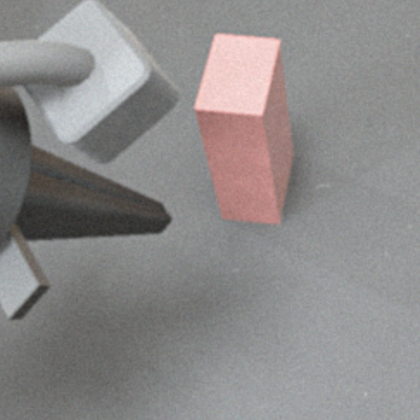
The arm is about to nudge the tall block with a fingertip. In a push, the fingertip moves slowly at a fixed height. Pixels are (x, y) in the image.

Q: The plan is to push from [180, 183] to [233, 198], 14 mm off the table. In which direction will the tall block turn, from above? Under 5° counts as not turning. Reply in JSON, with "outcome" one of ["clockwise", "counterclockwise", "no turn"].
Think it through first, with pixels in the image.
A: In the image, it goes mostly right.
The center of mass is at [249, 134]. Projected to the push's height, it's at [256, 173].
The push's line passes below the center of mass.
Pushing right, below the center of mass, turns it counterclockwise.
Answer: {"outcome": "counterclockwise"}
